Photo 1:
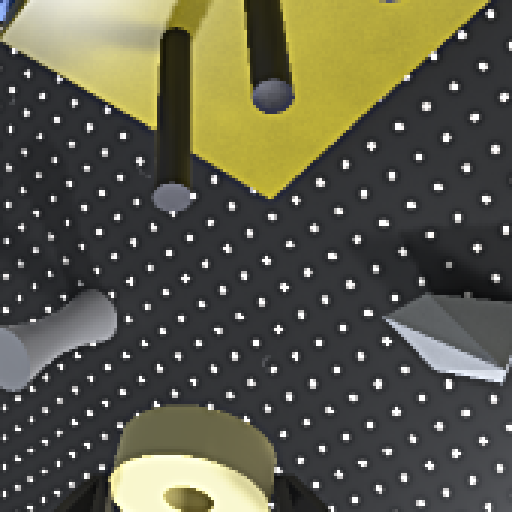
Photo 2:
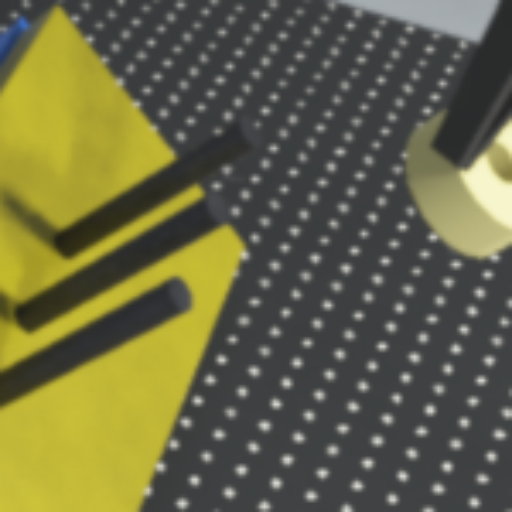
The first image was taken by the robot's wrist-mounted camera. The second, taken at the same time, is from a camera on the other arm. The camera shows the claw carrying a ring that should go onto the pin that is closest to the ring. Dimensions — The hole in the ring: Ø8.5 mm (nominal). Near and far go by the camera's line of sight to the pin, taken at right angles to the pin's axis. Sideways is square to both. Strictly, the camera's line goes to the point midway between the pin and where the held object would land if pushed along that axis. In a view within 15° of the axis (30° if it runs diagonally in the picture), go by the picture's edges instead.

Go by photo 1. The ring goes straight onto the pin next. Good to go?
Not yet. Swing the ring's back end 10° right, pivoting on its leading end. Move the ring 0.0053 m left and 0.0049 m closer to the camera. Then slide it straight on.
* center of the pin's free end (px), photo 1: [172, 197]
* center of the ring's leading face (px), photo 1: [199, 450]
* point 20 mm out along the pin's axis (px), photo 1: [170, 267]
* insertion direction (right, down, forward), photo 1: [0.00, -0.72, 0.70]
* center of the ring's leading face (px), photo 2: [455, 190]
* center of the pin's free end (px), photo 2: [181, 293]
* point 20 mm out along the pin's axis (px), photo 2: [260, 251]
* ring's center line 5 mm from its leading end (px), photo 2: [478, 176]
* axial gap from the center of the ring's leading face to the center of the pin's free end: 0.0581 m
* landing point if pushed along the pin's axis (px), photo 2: [200, 320]
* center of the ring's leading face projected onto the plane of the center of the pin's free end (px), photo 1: [197, 215]
